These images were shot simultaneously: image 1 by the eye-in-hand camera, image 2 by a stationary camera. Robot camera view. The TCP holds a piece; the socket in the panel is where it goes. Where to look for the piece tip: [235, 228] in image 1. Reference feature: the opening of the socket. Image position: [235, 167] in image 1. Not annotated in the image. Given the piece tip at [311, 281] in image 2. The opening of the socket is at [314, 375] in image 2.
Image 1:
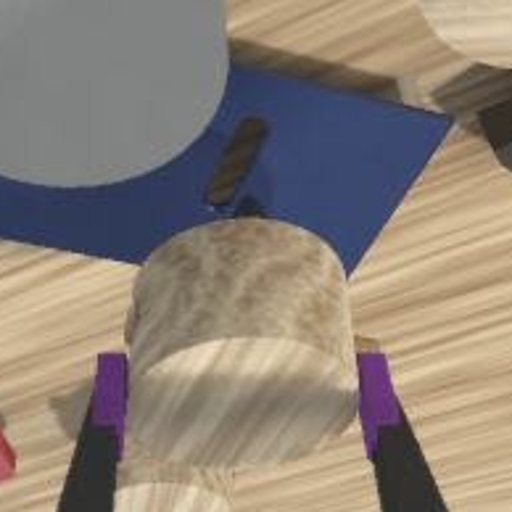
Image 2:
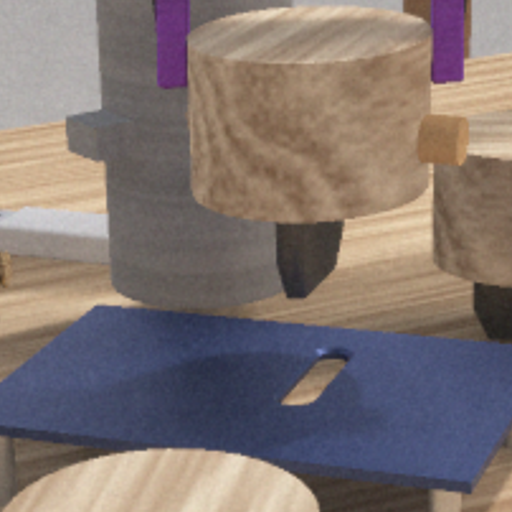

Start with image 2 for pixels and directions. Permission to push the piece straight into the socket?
Yes. It's lined up and straight, so guide it straight in.

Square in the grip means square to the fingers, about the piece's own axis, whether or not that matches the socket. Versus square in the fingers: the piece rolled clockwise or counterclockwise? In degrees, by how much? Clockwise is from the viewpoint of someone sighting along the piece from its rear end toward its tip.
17.2° clockwise

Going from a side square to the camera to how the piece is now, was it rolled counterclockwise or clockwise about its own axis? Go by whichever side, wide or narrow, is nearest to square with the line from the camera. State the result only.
clockwise

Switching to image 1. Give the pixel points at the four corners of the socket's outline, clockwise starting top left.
[243, 117], [271, 124], [228, 211], [201, 206]

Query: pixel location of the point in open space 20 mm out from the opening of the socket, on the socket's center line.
[238, 239]

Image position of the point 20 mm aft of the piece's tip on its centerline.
[238, 309]

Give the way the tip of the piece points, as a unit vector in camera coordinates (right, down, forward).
[0.00, -0.78, 0.63]

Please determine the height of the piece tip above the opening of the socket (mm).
17.0

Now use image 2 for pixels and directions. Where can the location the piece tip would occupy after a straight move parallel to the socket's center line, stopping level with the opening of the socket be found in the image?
[311, 375]

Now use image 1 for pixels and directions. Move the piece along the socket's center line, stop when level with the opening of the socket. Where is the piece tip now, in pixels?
[232, 167]
